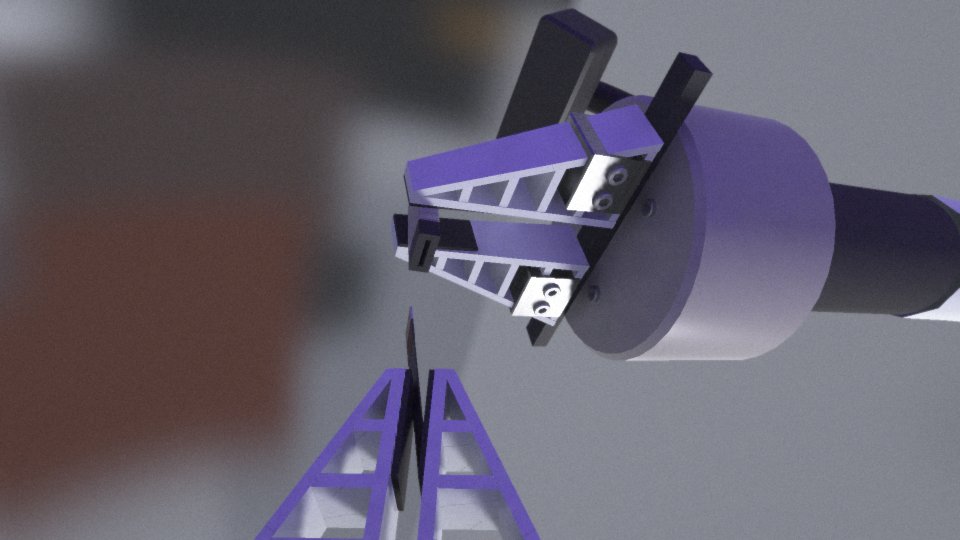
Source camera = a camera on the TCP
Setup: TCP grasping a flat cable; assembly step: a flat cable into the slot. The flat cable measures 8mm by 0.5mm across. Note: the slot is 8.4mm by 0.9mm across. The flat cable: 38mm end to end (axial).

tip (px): (408, 320)
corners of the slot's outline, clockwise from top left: (426, 240), (429, 241), (421, 266), (418, 265)
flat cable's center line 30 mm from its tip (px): (418, 430)
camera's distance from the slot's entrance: 14.2 cm

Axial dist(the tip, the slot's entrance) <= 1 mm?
no
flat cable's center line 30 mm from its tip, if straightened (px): (409, 446)
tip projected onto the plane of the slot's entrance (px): (408, 260)

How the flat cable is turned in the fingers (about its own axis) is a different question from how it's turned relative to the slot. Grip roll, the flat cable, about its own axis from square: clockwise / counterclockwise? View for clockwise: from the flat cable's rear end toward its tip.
clockwise

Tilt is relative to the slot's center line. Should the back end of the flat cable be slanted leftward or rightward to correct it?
It should be slanted leftward.

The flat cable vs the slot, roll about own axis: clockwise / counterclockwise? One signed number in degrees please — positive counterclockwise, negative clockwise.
4.7

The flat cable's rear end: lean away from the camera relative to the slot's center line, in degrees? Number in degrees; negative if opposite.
-9.5

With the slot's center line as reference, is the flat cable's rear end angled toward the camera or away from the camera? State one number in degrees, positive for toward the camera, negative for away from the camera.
9.5
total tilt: 10.0°
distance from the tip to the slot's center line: 4.3 mm
